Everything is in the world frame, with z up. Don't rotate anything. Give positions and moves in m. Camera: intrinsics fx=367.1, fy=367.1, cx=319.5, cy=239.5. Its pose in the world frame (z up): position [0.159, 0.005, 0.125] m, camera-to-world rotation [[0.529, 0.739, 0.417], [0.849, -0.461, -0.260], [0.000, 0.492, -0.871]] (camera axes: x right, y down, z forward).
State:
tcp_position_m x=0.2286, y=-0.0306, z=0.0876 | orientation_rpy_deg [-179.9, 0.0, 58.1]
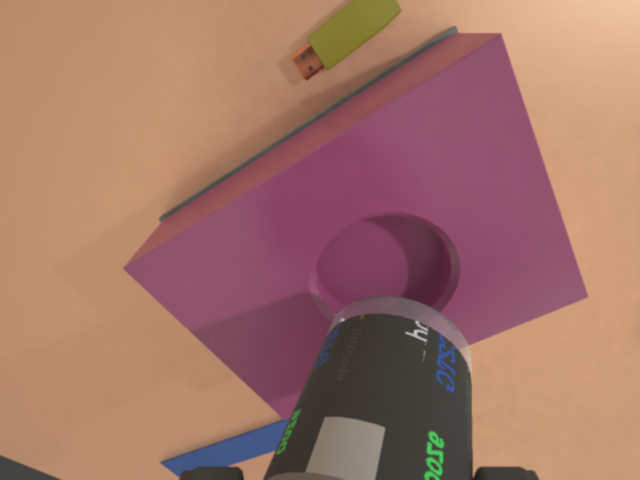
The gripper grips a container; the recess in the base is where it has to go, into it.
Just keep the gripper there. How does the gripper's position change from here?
x=0.0000, y=0.0000, z=0.0000
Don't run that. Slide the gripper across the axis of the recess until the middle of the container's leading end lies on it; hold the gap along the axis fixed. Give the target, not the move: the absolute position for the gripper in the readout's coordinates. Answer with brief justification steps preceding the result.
Now at x=0.2286, y=-0.0306, z=0.0876
Move by x=-0.0115, y=0.0043, z=0.0000
x: 0.2286 - 0.0115 = 0.2171
y: -0.0306 + 0.0043 = -0.0263
z: 0.0876 + 0.0000 = 0.0876
Final answer: x=0.2171, y=-0.0263, z=0.0876
